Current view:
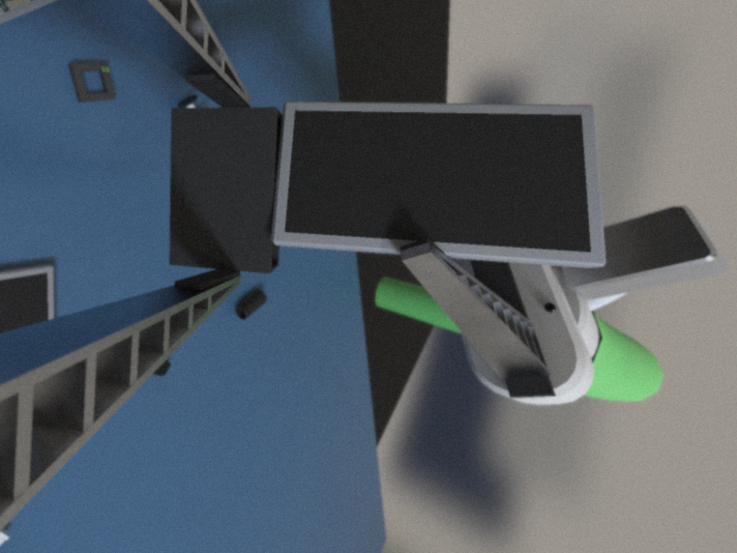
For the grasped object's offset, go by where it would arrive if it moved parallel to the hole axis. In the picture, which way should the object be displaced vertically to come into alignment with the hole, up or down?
Down
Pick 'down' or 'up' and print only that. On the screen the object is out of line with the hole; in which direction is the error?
up
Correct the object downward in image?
Yes
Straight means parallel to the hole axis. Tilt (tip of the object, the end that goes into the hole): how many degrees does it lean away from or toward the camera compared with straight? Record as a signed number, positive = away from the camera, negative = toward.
-3°
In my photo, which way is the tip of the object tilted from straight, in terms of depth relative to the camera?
Toward the camera
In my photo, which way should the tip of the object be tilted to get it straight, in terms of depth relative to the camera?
Away from the camera
